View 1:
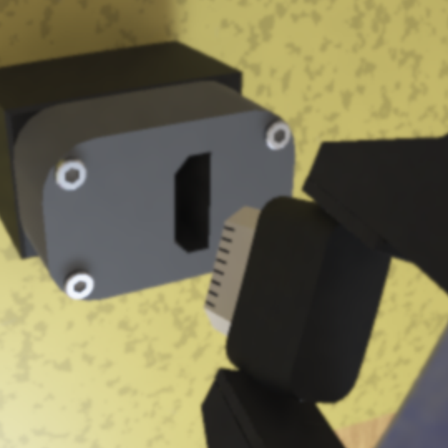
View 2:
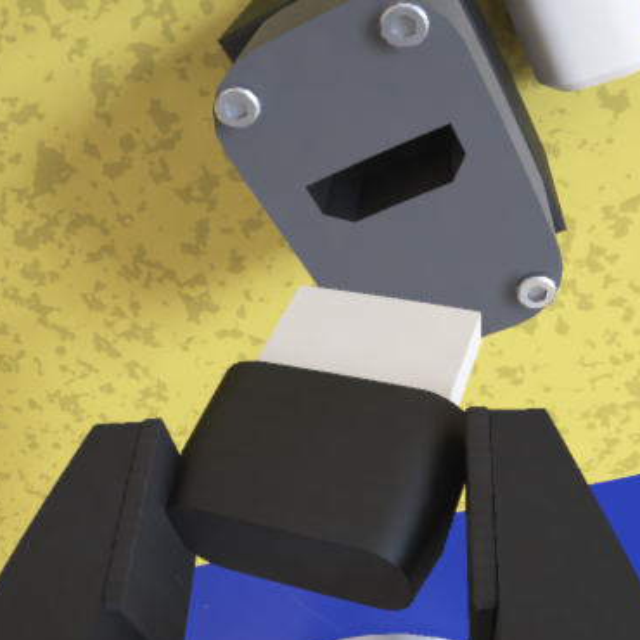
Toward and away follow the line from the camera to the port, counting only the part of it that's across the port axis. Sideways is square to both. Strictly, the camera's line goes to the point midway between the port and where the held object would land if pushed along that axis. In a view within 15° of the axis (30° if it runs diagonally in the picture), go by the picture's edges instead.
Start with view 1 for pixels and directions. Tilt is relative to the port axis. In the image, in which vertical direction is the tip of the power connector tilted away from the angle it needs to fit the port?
Down
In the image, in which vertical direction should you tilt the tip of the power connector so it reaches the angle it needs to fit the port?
Up
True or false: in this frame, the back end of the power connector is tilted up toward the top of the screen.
True
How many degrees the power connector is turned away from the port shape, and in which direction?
23.1° clockwise
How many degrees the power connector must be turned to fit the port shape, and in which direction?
23.1° counterclockwise
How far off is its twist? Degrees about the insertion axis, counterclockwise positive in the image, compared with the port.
-23.1
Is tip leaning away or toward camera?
away
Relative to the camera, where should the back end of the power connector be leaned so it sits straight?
Away from the camera
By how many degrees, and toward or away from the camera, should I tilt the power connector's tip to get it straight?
14.1 degrees, toward the camera.
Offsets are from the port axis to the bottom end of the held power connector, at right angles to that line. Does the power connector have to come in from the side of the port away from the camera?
No
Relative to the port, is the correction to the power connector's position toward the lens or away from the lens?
Away from the lens
